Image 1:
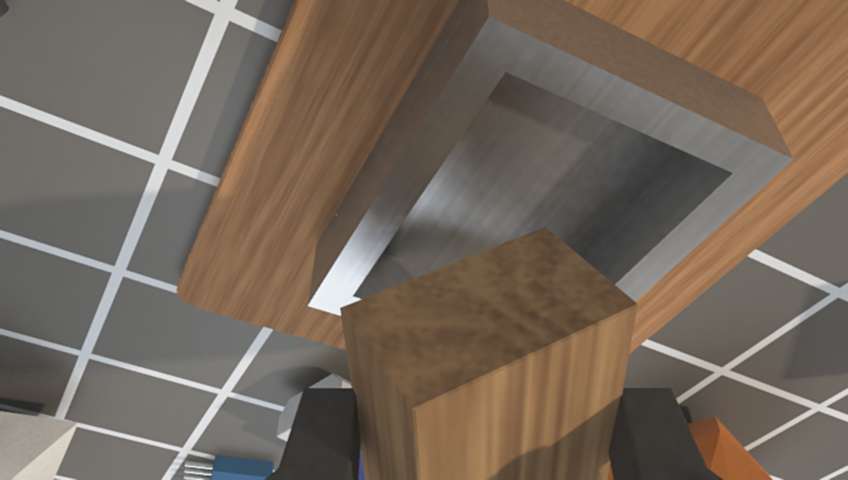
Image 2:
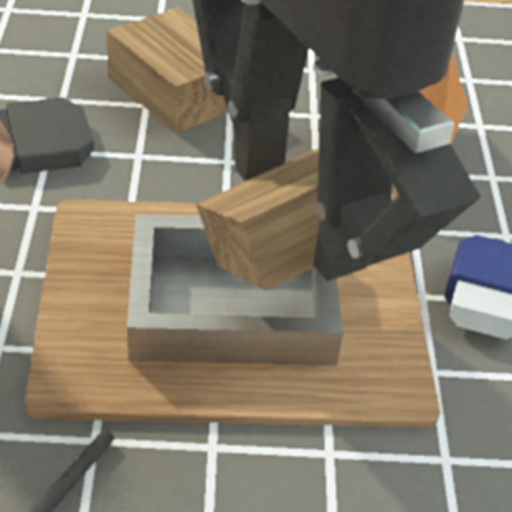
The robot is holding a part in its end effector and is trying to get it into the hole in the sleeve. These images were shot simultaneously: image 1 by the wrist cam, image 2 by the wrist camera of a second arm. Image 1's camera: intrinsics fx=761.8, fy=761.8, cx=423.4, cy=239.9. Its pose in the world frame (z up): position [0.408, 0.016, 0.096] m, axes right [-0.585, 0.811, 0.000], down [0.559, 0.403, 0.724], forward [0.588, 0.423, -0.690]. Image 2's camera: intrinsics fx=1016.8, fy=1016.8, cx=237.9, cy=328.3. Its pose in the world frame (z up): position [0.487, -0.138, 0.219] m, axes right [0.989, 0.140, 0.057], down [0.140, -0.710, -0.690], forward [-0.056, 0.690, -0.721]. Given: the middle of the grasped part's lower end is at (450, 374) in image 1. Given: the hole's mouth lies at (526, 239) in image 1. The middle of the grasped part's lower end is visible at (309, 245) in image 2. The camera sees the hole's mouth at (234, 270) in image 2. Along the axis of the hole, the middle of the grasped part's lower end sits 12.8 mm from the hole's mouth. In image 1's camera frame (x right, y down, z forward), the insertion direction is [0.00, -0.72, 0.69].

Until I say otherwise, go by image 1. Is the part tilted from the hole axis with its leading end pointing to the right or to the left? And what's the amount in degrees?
Left, 30°
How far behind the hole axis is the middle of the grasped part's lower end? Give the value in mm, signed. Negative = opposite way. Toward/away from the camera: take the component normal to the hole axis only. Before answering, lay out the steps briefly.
Image 1: leading end at (450, 374), hole at (526, 239)
Image 2: leading end at (309, 245), hole at (234, 270)
Let g be the gap along the axis, d the offset away from image 1's camera, and s the offset to the right in image 1
s ≈ -13.1 mm
In image 1 it looks 19.3 mm out along the axis: 0.73 g + 0.68 d + 0.05 s = 19.3
In image 2 it looks 20.4 mm across the axis (right is positive): 0.8 d - 0.6 s = 20.4
Solving: g = 12.7 mm, d = 15.7 mm
=> 15.7
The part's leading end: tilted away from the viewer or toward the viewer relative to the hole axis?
Away
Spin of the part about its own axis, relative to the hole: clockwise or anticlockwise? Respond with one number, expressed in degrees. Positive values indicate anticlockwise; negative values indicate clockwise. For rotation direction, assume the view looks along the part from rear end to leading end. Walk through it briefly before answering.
Across its leading end, its midline runs from (355, 418) to (536, 335)
Matched to the hole, that would run from (361, 379) to (526, 370)
So it's rolled about 27° anticlockwise
=> 27
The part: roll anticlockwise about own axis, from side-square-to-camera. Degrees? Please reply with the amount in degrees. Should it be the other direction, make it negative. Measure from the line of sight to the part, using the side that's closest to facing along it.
-24
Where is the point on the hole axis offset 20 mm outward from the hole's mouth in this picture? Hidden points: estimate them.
(540, 349)
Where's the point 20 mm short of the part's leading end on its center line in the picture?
(525, 468)
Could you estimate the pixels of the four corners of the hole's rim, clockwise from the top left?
(505, 71), (733, 173), (541, 354), (352, 296)
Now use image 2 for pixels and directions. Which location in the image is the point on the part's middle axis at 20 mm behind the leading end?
(287, 179)
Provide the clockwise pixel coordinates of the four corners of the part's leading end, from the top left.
(218, 267), (346, 205), (405, 222), (265, 291)
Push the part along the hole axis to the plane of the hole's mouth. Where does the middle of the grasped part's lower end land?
(304, 278)
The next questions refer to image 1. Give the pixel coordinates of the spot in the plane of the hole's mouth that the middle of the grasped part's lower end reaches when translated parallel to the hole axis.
(448, 310)
